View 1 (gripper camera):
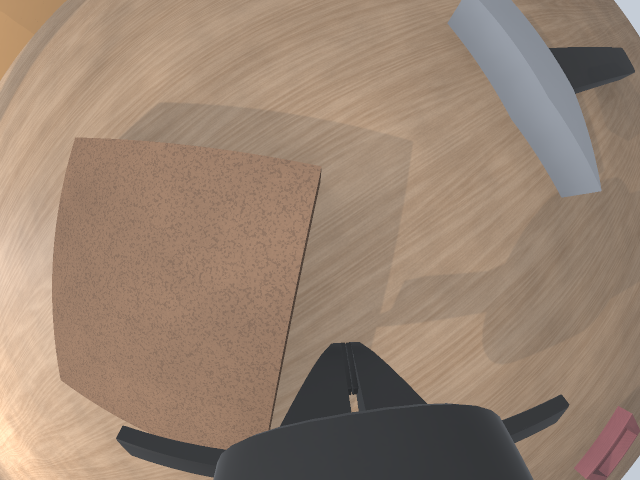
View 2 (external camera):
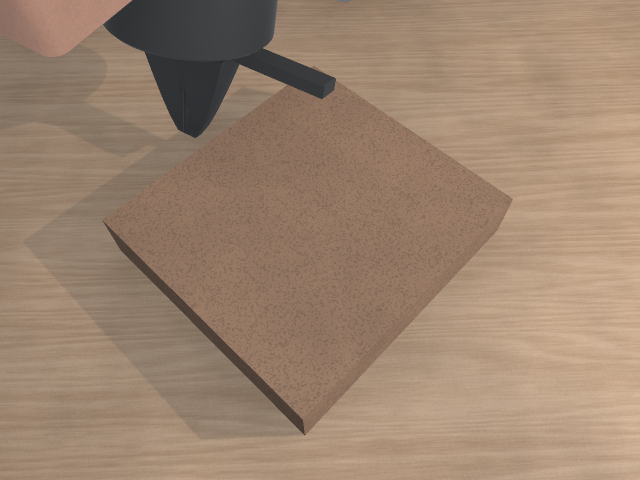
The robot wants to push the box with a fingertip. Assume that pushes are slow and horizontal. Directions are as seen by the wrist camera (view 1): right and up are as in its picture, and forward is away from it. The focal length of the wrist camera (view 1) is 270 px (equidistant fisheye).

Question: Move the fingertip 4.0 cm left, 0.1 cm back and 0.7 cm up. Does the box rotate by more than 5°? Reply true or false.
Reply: false

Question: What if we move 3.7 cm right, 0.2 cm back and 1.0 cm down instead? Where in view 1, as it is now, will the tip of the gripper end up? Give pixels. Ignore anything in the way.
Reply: (434, 364)

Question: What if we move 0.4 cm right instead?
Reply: (354, 345)
